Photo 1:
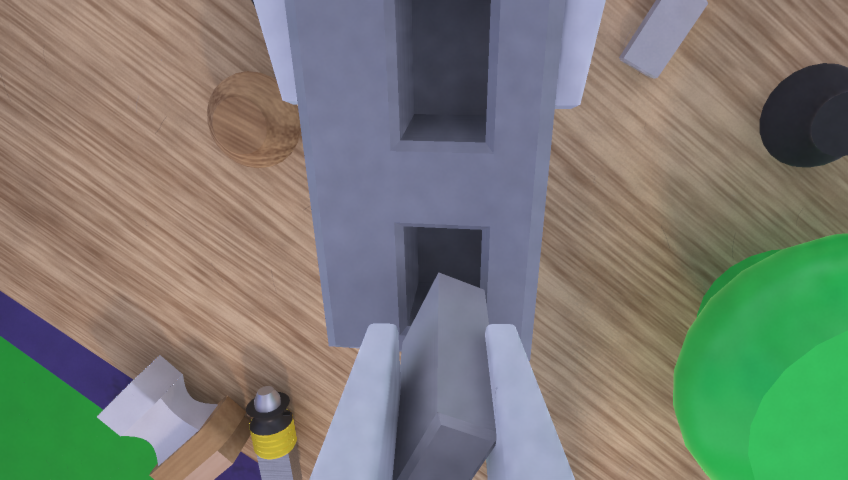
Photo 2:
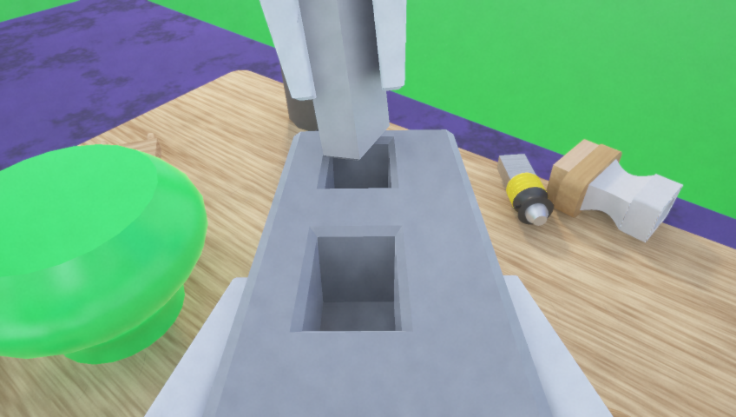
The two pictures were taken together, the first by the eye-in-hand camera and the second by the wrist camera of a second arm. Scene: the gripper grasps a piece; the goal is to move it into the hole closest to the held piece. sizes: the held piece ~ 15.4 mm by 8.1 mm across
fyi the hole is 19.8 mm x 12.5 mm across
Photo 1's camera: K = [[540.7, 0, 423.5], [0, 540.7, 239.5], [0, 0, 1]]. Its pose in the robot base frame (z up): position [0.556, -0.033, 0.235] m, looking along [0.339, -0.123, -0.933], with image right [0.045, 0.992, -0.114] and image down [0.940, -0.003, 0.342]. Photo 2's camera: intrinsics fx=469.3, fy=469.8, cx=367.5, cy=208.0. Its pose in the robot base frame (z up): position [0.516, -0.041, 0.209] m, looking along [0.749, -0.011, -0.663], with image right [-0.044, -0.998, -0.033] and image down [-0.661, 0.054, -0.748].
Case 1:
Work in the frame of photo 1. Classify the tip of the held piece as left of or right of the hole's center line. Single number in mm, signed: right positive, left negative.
+0.9
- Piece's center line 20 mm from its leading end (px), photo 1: (442,400)
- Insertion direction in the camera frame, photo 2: [0.02, 0.84, 0.55]
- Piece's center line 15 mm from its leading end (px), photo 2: (348,72)
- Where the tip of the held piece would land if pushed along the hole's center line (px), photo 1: (443,309)
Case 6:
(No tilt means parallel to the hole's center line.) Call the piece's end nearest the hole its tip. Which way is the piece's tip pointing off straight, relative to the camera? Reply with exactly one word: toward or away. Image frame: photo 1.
away
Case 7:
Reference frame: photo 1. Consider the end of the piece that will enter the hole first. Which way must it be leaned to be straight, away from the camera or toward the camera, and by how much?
Toward the camera, 1.7°
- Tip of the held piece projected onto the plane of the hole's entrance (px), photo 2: (358,149)
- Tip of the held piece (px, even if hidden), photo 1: (442,314)
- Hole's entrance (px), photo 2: (359,160)
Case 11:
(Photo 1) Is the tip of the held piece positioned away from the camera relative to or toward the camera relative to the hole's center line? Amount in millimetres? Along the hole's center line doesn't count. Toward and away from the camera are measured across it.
Away, 4.9 mm
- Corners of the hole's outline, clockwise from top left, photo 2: (331,139), (388,138), (391,184), (323,185)
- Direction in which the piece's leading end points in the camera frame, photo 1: [0.03, -0.46, 0.89]
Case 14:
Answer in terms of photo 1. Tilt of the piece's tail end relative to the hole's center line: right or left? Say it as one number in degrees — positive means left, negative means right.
-5.7
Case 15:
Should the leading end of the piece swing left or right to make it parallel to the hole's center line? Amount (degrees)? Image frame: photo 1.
Right, 5.7 degrees
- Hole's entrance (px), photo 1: (441,284)
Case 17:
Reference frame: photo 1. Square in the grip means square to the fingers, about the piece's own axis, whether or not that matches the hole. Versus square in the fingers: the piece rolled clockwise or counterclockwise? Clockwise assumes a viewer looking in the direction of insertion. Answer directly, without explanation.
Clockwise
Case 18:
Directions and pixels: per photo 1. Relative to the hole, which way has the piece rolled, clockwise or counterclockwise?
Clockwise
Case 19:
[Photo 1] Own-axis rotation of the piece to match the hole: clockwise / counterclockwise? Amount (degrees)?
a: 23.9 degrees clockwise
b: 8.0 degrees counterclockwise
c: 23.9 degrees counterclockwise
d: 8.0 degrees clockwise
c
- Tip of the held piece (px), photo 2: (358,143)
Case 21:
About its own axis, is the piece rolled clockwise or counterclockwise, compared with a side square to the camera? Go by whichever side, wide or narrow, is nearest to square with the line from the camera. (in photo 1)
Clockwise
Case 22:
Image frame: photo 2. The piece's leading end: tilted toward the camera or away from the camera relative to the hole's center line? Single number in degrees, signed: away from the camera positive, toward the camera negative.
+0.7
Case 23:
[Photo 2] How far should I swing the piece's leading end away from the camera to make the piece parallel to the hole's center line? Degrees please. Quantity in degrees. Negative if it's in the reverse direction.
-0.7
